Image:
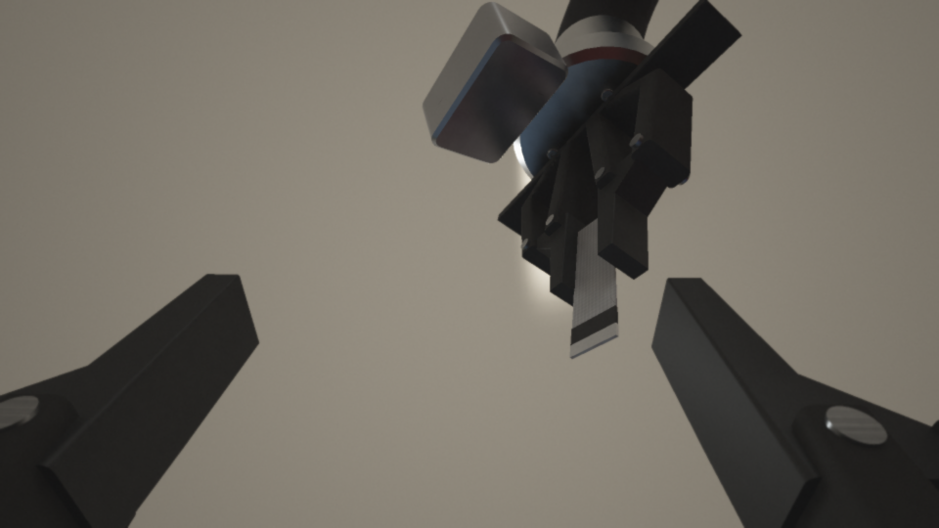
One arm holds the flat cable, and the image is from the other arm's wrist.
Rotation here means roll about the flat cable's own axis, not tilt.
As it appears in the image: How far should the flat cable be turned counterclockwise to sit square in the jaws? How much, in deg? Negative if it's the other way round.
5
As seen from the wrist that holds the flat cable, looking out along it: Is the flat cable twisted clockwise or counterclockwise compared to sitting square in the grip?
counterclockwise
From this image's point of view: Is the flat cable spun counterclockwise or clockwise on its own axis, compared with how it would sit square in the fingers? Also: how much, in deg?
clockwise, 5 degrees
